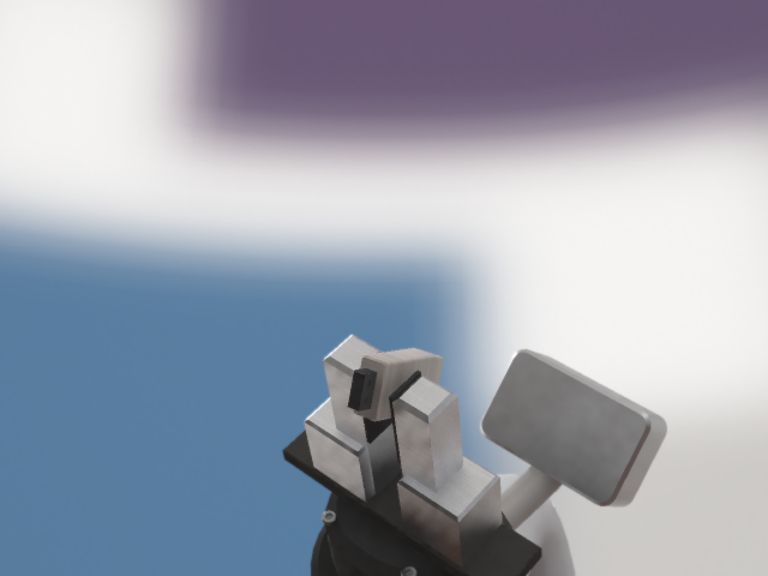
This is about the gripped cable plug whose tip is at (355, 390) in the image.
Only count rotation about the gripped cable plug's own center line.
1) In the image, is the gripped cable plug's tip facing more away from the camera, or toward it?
toward
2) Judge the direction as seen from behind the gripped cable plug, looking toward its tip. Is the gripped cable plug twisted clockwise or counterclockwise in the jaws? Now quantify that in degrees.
clockwise, 9.9°
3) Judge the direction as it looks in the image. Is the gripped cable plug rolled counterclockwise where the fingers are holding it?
yes
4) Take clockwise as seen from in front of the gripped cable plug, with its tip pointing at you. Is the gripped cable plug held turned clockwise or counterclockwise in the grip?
counterclockwise
